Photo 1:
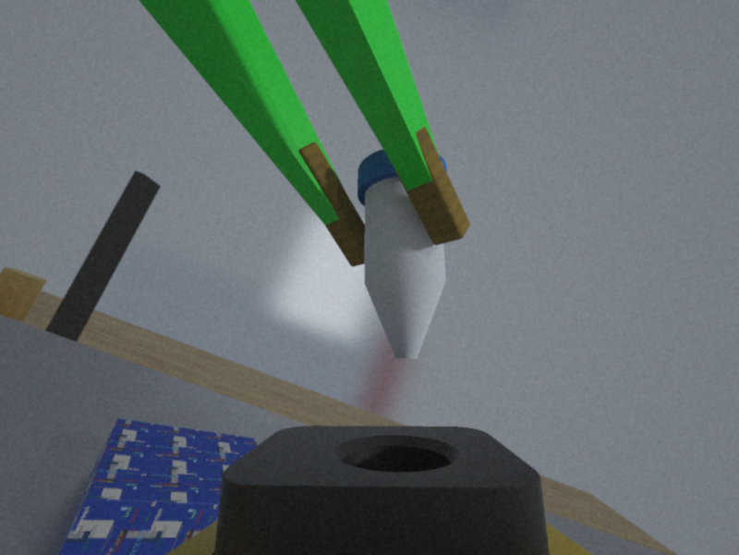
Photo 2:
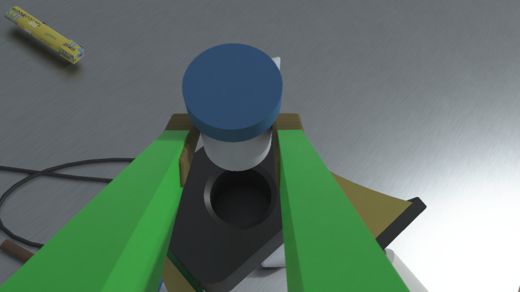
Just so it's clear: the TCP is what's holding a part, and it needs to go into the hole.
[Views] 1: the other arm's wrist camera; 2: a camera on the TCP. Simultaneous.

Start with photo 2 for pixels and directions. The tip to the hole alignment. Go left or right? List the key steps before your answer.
Tip at x=239, y=163, hole at x=240, y=193
Gap along the axis ≈ 19.4 mm
Pushed straight in, it lands at x=241, y=183
Its miss has a component of 1.7 px right
Scale that way ≈ 2.67 px/mm
Offset = 1.7 / 2.67 = 0.6 mm
=> Left

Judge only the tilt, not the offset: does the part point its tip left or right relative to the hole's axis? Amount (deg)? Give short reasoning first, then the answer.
Tip at x=239, y=163
50 mm back along its center line: x=232, y=85
If it were straight, that would be at x=232, y=85
The difference has a component of 0.0 px left
At about 4.0 px/mm, that's 0.0 / 4.0 = 0.0 mm
Its rear end leans asin(0.0 / 50) = 0° that way
=> 0°

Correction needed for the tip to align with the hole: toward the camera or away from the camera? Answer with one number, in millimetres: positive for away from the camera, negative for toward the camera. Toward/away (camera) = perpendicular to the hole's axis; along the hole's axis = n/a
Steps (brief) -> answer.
Photo 2: tip at x=239, y=163, hole at x=240, y=193
Photo 1: tip at x=406, y=358, hole at x=395, y=450
Let g be the gap along the axis, d the offset away from photo 2's camera, and s the offset to the right in photo 2
s ≈ 0.6 mm
In photo 2 it looks 10.4 mm out along the axis: 0.33 g + 0.94 d = 10.4
In photo 1 it looks 19.6 mm out along the axis: 0.97 g + 0.21 d - 0.14 s = 19.6
Solving: g = 19.4 mm, d = 4.3 mm
=> -4.3

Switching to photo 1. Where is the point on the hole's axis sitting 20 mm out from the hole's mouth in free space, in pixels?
x=394, y=355

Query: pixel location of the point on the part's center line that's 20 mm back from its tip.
x=404, y=278

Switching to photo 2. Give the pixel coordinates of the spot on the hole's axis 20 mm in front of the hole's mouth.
x=238, y=174

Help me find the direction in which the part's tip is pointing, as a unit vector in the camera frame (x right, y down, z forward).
[0.00, 0.42, 0.91]

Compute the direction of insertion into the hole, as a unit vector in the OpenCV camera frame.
[0.00, 0.42, 0.91]

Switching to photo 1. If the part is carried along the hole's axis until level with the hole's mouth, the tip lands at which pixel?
x=408, y=446

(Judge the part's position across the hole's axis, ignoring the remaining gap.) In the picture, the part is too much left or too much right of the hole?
Too much right
